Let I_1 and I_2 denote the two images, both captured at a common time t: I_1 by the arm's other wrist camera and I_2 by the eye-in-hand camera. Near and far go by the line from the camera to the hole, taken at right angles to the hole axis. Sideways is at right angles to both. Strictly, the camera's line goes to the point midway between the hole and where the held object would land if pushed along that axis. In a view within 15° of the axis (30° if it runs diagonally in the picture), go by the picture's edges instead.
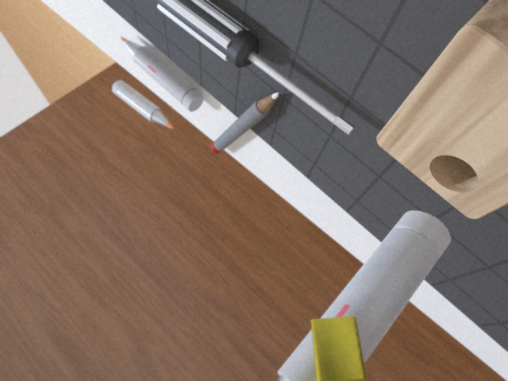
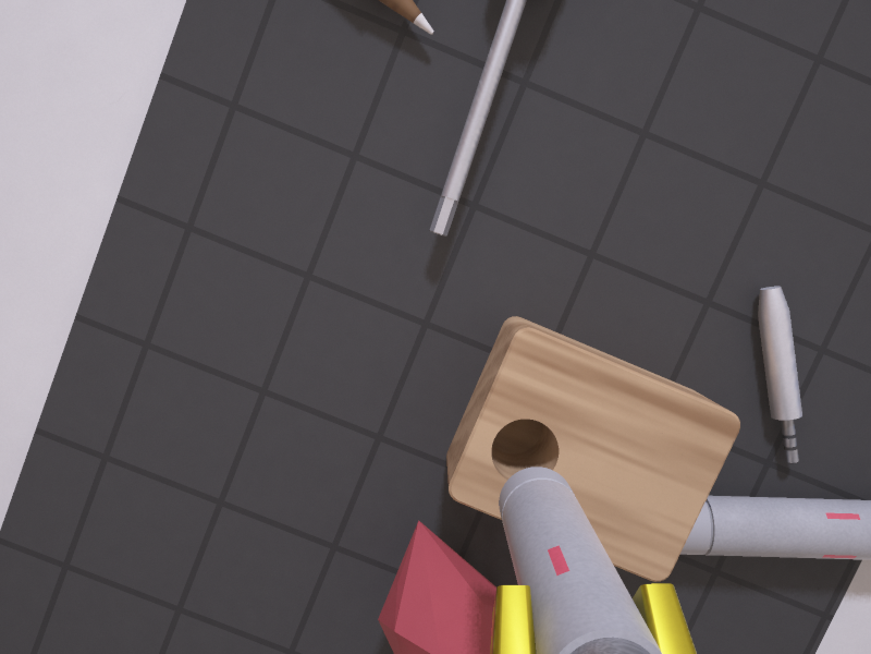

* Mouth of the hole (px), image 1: [452, 174]
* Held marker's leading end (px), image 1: [427, 227]
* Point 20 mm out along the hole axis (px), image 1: [423, 211]
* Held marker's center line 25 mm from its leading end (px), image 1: [385, 281]
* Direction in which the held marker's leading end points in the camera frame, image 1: [0.68, -0.64, 0.36]
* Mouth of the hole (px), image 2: [525, 452]
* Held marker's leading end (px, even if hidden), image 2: [535, 501]
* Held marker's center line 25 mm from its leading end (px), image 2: [554, 550]
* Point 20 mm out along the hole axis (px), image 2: [536, 477]
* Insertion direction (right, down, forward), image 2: [0.00, -0.12, 0.99]
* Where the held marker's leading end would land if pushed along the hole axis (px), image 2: [521, 467]
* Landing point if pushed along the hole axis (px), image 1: [463, 180]
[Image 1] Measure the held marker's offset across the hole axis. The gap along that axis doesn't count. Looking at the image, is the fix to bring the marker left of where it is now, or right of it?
The fix is to bring it left.
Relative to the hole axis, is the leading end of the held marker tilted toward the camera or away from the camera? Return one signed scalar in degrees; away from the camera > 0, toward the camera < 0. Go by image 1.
0.3
